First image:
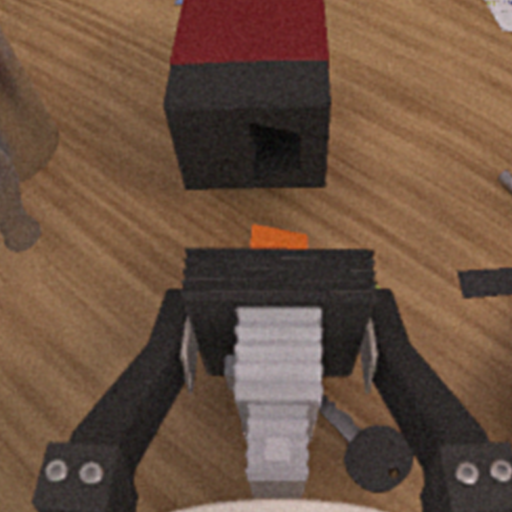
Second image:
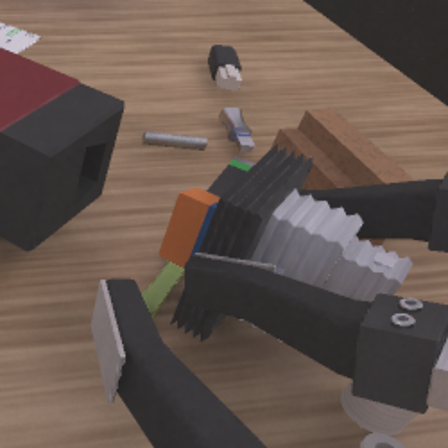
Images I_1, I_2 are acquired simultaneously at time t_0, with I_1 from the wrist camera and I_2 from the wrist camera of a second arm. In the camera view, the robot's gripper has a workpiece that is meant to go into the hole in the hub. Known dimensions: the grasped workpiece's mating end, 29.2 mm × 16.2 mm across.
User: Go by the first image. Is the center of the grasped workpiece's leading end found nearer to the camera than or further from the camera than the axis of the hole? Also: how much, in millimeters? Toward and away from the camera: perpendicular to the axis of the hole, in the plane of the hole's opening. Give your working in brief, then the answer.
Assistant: The first image: tip at (280, 250), hole at (276, 152)
The second image: tip at (178, 215), hole at (90, 171)
Let g be the gap along the axis, d the offset away from the first image's camera, and s the offset to the right in the first image
s ≈ 1.5 mm
In the first image it looks 30.3 mm out along the axis: 0.75 g + 0.66 d = 30.3
In the second image it looks 0.6 mm across the axis (down is positive): 0.83 d - 0.56 s = 0.6
Solving: g = 38.9 mm, d = 1.7 mm
Answer: Further, 1.7 mm

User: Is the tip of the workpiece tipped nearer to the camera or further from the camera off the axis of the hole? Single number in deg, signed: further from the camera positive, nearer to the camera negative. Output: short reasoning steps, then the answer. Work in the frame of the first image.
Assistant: If it were straight, the workpiece would be seen about 59° from end-on
It's seen about 57° from end-on
Its back end leans 59 - 57 = 2° nearer to the camera, so its tip points further from the camera
Answer: 2

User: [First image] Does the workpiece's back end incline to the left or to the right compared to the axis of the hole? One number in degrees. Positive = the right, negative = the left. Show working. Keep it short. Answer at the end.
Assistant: Tip at (280, 250)
50 mm back along its center line: (278, 406)
If it were straight, that would be at (279, 407)
The difference has a component of 1.0 px to the left
At about 3.68 px/mm, that's 1.0 / 3.68 = 0.3 mm
Its back end leans asin(0.3 / 50) = 0° that way
Answer: 0
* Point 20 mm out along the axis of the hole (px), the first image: (275, 198)
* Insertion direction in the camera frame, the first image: [0.00, -0.89, 0.45]
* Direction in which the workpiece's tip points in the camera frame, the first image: [0.01, -0.88, 0.47]
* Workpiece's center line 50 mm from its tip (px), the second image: (310, 277)
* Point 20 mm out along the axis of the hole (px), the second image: (134, 192)
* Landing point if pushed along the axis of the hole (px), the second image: (91, 173)
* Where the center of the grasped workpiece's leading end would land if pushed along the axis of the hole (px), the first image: (280, 155)

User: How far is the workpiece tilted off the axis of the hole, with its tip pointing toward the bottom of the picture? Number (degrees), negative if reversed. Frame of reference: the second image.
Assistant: 1

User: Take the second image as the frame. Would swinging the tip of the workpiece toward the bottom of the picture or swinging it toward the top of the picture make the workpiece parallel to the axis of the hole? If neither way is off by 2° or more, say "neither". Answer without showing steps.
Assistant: neither
